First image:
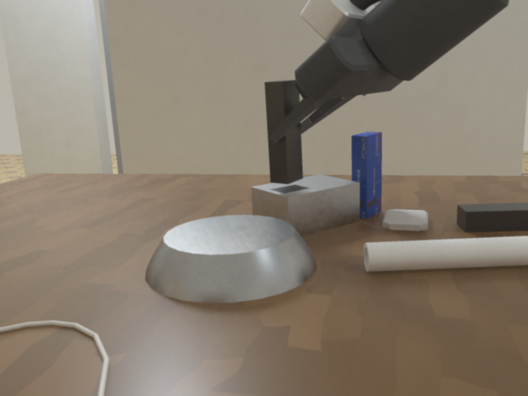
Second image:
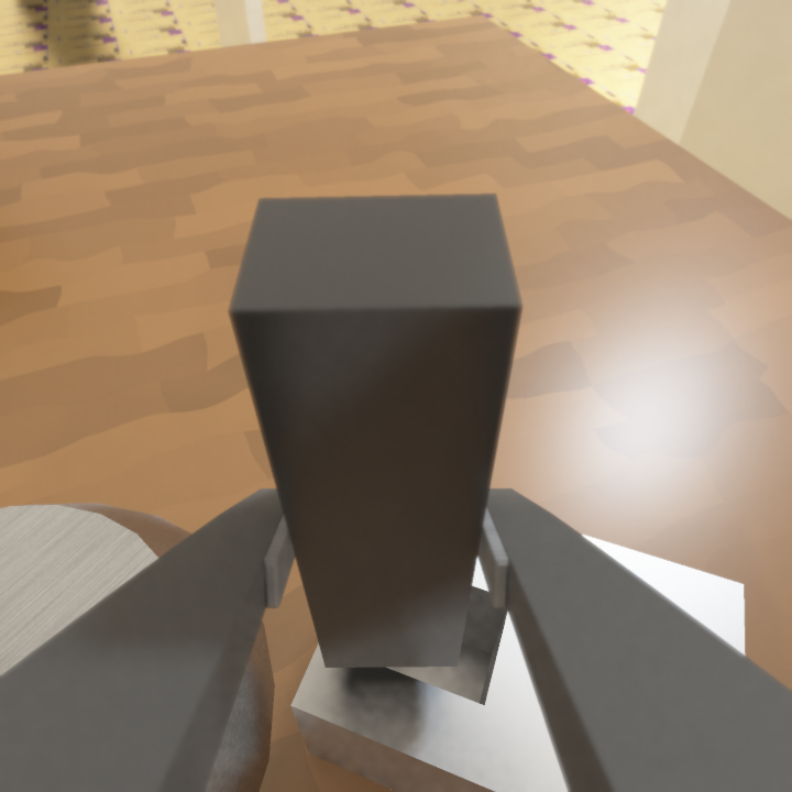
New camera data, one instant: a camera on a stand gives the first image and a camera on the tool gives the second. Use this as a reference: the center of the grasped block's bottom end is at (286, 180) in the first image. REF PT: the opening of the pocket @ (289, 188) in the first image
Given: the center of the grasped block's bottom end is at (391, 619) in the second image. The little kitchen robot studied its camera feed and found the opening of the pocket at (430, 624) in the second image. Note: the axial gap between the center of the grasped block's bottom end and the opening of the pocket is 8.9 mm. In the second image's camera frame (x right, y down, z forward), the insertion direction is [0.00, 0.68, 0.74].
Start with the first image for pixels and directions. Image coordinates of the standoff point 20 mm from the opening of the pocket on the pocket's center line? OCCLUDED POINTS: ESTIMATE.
(289, 165)

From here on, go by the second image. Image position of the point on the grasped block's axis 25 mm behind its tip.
(388, 553)

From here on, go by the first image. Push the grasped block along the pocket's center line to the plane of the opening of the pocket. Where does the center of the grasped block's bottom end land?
(287, 191)

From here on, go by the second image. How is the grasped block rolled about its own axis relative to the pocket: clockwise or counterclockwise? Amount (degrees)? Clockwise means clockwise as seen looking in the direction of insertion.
Counterclockwise, 21°

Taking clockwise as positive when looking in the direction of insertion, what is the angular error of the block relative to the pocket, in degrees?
-21°

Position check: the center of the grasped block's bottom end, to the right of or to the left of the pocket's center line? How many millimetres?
Left, 7.6 mm

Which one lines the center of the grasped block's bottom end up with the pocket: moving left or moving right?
Right

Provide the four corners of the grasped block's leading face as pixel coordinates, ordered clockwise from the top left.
(331, 576), (450, 575), (457, 666), (325, 667)

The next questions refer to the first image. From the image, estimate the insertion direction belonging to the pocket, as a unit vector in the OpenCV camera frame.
[0.05, 0.97, 0.23]

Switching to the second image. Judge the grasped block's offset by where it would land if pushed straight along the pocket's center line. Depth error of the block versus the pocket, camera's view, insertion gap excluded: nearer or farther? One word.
nearer

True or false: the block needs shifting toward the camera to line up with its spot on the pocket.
False

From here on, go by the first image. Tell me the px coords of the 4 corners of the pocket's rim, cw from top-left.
(269, 189), (295, 184), (310, 188), (284, 193)

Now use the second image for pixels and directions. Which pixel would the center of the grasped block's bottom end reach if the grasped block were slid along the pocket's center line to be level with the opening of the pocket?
(390, 637)

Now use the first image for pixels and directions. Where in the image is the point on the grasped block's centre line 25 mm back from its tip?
(285, 150)

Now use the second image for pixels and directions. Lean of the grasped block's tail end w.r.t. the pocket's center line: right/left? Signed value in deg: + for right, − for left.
-1

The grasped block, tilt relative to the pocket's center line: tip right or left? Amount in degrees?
Right, 1°
